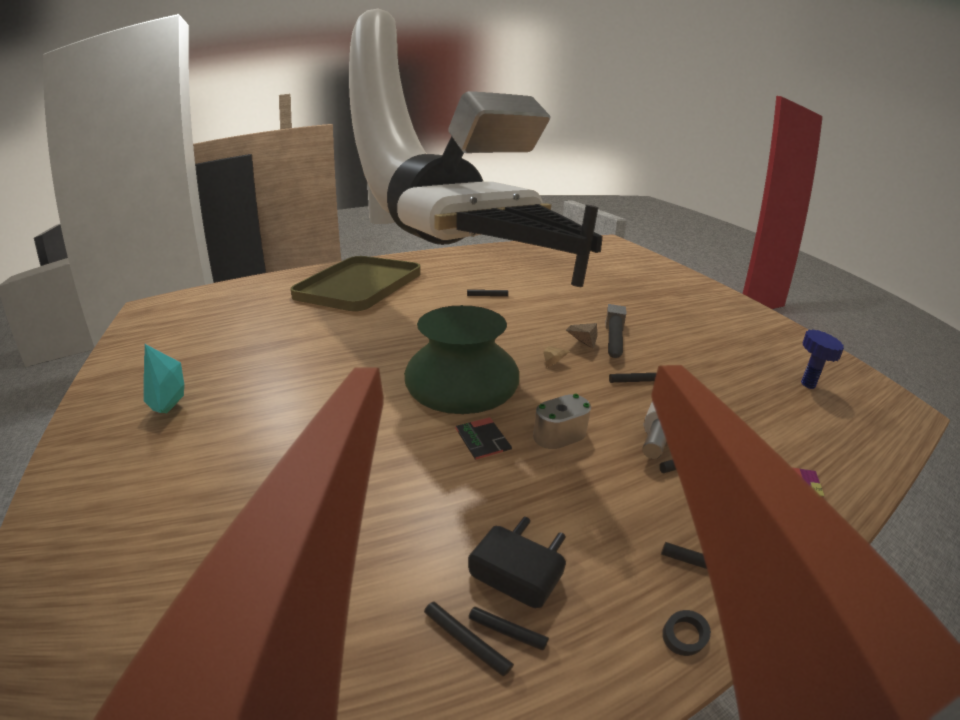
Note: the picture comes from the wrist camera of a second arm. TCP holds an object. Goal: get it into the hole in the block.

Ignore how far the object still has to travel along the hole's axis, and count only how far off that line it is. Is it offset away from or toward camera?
Away

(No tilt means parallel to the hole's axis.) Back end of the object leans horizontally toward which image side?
Right

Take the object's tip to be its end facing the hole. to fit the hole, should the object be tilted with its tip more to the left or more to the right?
right

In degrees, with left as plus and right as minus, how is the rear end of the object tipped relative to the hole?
-4.7°

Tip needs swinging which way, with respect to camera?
Away from the camera.

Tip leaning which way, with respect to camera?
Toward the camera.

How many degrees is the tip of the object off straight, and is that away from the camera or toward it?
3.6°, toward the camera
